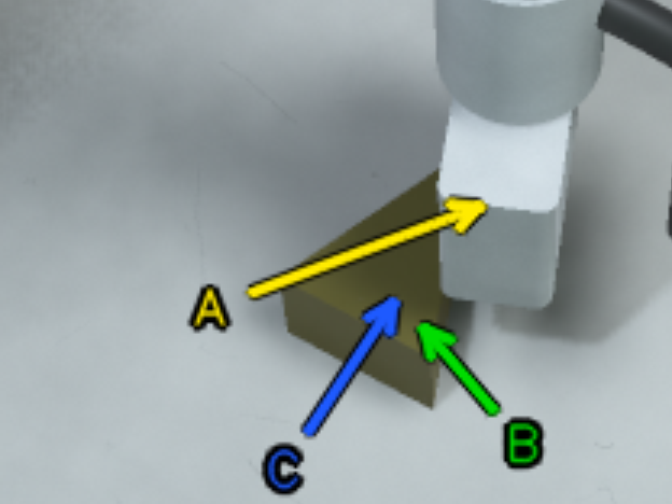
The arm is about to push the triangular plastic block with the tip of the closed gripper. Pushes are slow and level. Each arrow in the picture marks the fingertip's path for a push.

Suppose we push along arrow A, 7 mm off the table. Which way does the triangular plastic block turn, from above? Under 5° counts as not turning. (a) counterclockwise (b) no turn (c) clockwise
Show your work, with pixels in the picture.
The push goes from (252, 292) to (479, 206).
In the picture, it goes mostly right.
The center of mass is at (394, 288). Projected to the push's height, it's at (395, 306).
The push's line passes above the center of mass.
Pushing right, above the center of mass, turns it clockwise.
Answer: c
